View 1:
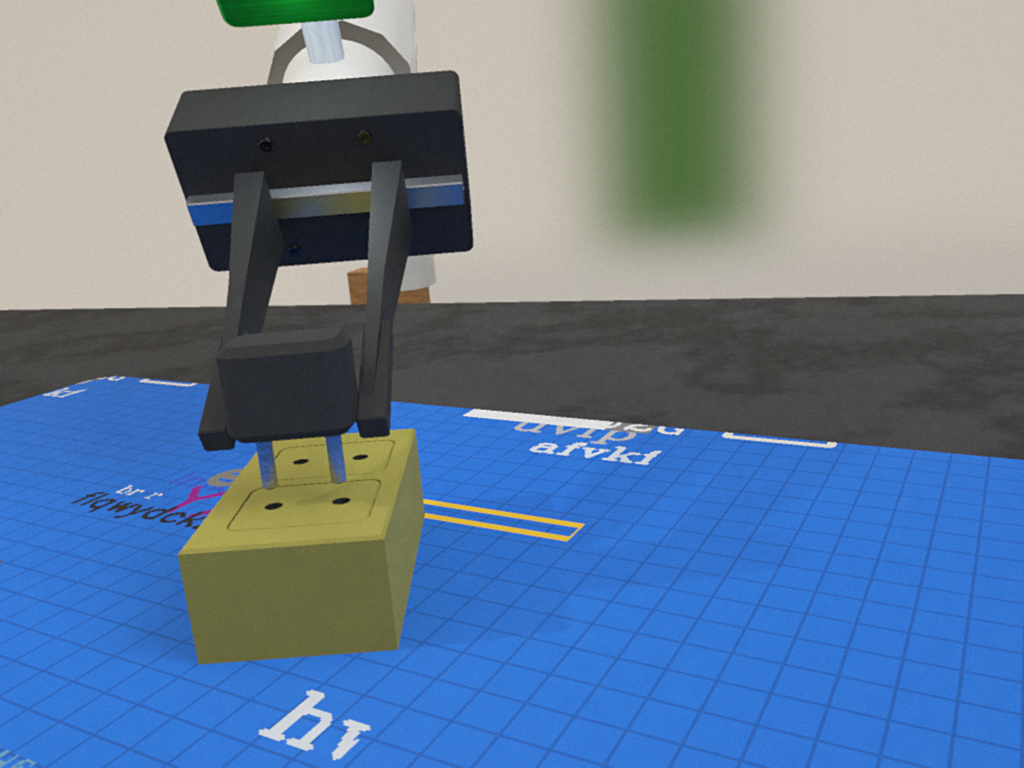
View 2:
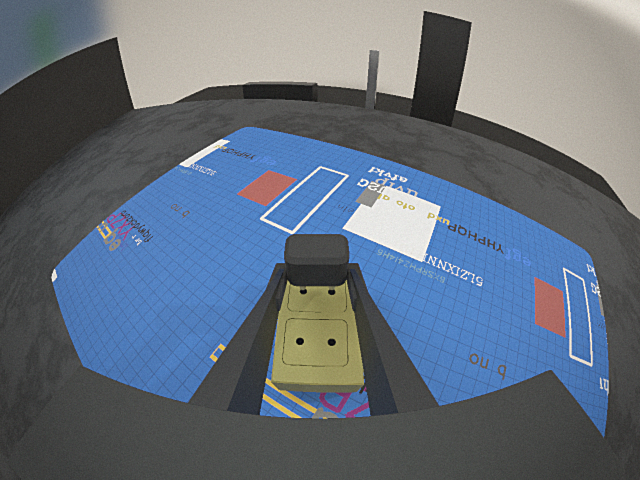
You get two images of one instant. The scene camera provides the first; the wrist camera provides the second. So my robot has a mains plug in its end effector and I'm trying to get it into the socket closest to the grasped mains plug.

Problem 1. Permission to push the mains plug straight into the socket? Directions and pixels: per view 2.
Yes. It's lined up and straight, so push it straight in.
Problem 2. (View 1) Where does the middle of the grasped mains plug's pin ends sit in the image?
(305, 484)
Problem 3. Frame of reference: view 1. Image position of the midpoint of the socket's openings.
(307, 503)
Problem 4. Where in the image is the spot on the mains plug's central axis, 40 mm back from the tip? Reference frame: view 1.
(284, 344)
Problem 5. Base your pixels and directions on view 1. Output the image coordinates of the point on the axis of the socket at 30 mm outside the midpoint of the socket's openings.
(292, 401)
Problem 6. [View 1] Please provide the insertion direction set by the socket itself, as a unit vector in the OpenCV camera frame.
[0.08, 0.96, 0.27]
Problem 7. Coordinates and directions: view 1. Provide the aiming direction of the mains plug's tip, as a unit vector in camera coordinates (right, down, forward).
[0.08, 0.96, 0.26]
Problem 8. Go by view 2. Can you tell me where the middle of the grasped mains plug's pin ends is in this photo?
(317, 287)
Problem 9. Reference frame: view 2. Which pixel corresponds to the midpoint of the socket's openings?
(317, 291)
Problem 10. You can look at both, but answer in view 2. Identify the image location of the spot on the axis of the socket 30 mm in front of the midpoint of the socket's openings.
(317, 264)
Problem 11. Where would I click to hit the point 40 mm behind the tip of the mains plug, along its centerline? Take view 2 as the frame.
(316, 247)
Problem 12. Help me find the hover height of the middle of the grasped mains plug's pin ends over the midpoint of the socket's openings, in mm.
5.6 mm
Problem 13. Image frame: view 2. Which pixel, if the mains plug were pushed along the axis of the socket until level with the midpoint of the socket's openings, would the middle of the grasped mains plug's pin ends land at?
(317, 292)
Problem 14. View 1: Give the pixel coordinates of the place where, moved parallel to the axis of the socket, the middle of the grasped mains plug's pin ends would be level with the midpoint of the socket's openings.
(307, 503)
